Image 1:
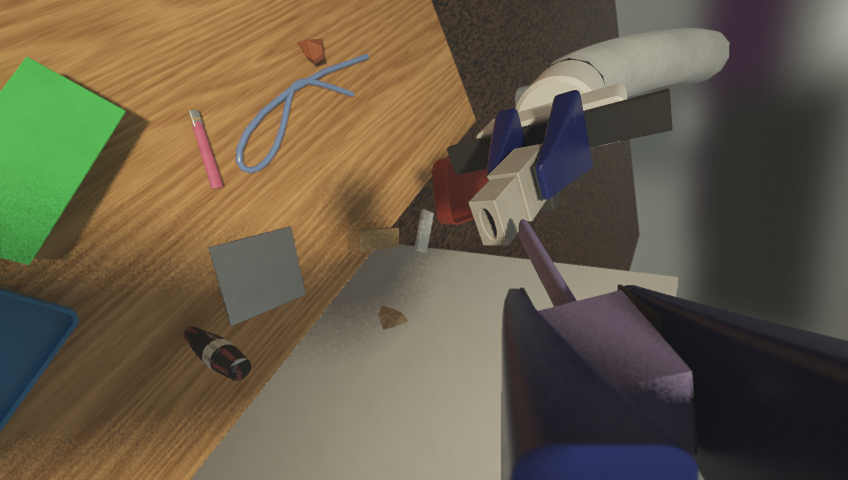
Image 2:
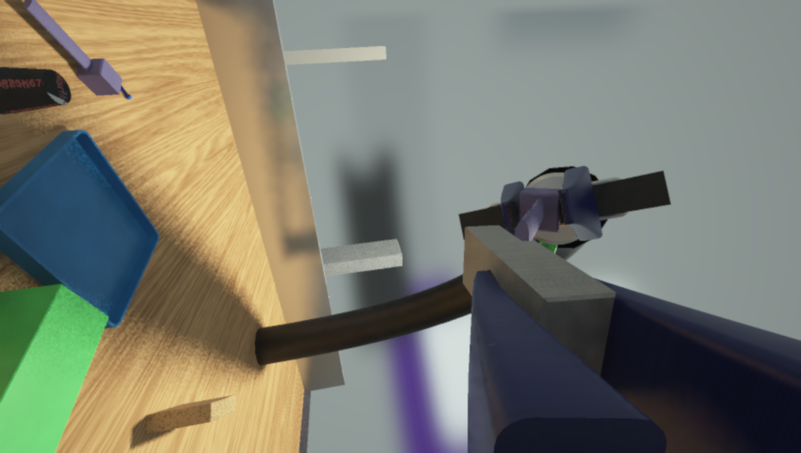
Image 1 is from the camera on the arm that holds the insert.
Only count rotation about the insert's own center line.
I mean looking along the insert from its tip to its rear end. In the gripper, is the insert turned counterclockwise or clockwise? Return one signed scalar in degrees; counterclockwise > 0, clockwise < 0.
-16
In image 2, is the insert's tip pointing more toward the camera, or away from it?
toward
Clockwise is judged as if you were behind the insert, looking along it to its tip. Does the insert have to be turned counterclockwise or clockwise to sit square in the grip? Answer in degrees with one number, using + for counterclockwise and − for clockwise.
-16
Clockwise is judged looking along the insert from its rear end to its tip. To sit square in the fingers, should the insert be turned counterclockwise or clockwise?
clockwise
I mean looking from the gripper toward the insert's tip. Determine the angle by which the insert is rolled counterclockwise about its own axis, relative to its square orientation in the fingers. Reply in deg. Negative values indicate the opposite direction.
16
